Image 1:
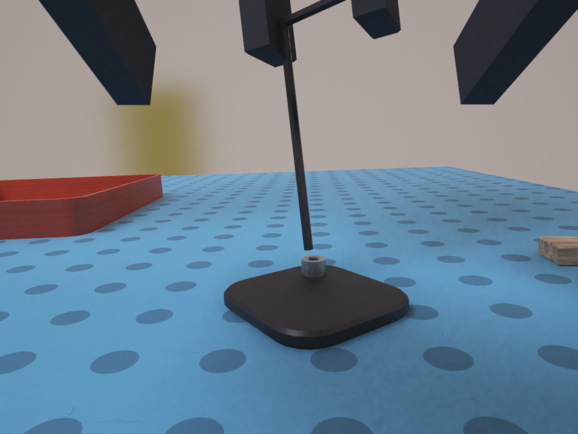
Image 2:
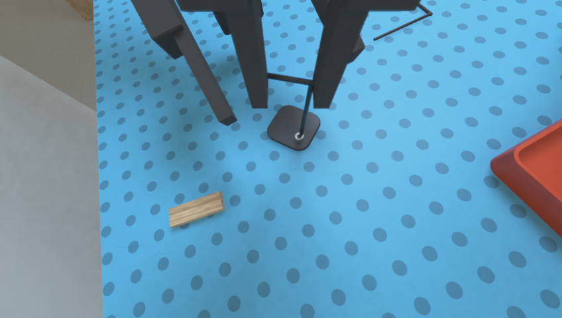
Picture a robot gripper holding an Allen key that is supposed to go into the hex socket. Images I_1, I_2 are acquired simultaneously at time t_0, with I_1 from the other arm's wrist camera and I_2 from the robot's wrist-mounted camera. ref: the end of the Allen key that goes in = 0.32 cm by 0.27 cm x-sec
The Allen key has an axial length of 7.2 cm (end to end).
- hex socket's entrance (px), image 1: [313, 258]
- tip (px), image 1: [308, 249]
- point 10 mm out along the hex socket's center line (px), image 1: [312, 227]
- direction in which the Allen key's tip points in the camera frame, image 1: [0.11, 0.99, 0.02]
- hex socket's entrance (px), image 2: [299, 136]
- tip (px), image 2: [300, 135]
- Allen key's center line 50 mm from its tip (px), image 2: [307, 103]
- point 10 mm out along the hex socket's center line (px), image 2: [298, 130]
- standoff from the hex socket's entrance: 2.6 mm
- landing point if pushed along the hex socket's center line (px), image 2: [301, 136]
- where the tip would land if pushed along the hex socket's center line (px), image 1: [309, 257]
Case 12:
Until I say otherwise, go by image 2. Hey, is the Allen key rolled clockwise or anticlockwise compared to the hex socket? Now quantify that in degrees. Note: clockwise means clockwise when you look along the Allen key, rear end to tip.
Hard to tell from this view: somewhere between 6 degrees clockwise and 48 degrees anticlockwise. A closer look or another angle would help.
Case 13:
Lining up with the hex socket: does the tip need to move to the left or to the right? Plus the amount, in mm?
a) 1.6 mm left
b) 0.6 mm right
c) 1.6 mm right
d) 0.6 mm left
a
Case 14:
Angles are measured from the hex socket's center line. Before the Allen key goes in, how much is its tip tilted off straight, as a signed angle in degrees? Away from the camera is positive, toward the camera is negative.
+6°
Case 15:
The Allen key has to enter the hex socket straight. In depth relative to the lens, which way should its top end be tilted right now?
Away from the lens
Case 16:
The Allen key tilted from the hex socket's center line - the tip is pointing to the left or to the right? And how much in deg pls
left, 7 degrees
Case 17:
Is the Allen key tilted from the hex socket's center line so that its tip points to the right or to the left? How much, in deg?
left, 7 degrees
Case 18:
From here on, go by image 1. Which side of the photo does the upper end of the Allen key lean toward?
The left.
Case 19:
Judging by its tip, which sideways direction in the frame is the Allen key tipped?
Right
